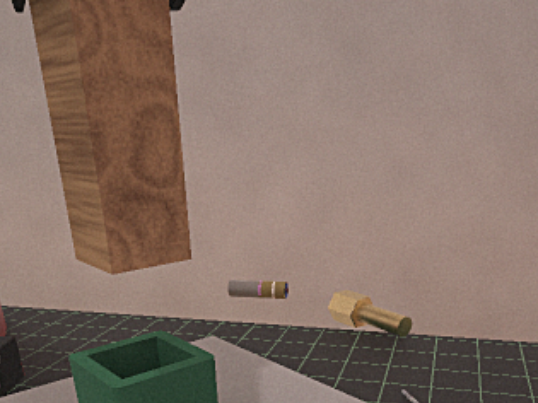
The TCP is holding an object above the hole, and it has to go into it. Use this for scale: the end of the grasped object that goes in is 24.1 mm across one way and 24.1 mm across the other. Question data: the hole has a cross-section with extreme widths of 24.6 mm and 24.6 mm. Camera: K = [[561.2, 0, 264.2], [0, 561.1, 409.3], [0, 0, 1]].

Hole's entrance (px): [140, 355]
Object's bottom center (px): [133, 259]
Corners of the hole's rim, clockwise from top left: [86, 355], [156, 336], [196, 356], [122, 379]
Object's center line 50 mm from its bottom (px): [104, 51]
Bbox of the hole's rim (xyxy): [86, 336, 196, 379]
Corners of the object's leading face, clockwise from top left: [76, 259], [150, 246], [191, 259], [112, 274]
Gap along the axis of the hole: 2.90 cm
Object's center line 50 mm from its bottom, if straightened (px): [104, 51]
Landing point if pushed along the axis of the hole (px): [146, 354]
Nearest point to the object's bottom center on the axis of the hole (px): [126, 260]
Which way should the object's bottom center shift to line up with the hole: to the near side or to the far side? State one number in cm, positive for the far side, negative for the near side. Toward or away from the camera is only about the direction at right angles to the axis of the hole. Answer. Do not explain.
-0.09
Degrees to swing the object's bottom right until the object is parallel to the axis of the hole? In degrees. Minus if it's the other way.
0.2
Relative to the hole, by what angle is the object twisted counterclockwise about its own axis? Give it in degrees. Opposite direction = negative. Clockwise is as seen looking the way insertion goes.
-0.5
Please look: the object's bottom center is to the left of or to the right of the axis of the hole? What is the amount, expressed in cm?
Right, 0.18 cm
